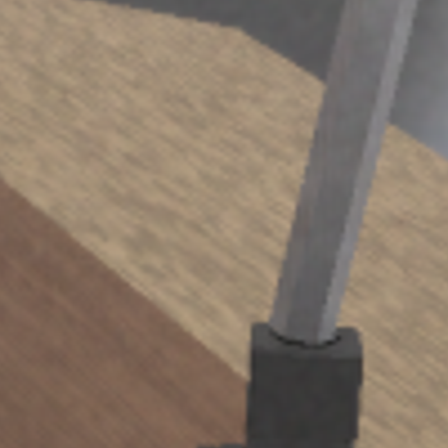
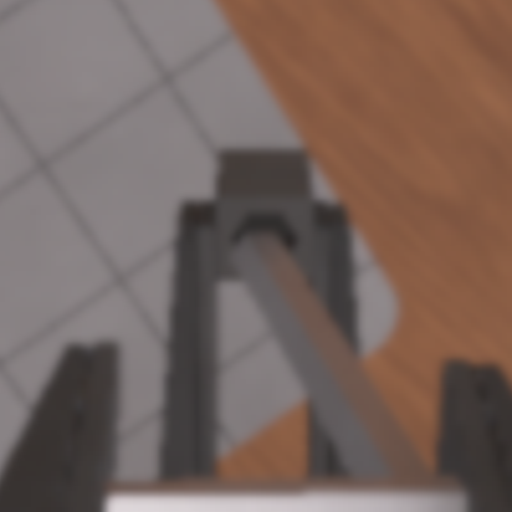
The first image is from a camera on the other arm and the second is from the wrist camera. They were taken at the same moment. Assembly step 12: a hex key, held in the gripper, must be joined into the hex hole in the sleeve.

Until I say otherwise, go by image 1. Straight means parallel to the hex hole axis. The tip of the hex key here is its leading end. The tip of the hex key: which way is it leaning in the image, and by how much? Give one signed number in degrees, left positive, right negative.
10°

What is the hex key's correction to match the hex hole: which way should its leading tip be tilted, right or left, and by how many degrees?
Right, 10 degrees

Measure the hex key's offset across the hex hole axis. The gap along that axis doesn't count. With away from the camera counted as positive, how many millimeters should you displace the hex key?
1.8 mm

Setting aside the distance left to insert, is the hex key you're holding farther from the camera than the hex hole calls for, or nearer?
Nearer

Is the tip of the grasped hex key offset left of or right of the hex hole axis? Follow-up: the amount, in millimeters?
left, 0.7 mm

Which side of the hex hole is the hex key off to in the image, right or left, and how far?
Left, 0.7 mm

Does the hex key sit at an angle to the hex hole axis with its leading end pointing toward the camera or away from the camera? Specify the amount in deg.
0°
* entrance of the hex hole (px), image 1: (306, 337)
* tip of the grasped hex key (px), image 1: (299, 335)
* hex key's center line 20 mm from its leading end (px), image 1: (348, 136)
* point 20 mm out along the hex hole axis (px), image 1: (319, 135)
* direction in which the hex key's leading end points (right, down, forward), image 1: [-0.21, 0.93, 0.29]
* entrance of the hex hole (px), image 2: (265, 239)
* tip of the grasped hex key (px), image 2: (258, 256)
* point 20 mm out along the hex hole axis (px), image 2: (267, 293)
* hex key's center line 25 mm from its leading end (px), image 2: (303, 331)
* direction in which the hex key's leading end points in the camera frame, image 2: [-0.08, -0.24, 0.97]
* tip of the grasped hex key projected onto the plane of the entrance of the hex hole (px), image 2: (258, 255)
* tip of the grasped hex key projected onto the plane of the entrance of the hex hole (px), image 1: (299, 341)
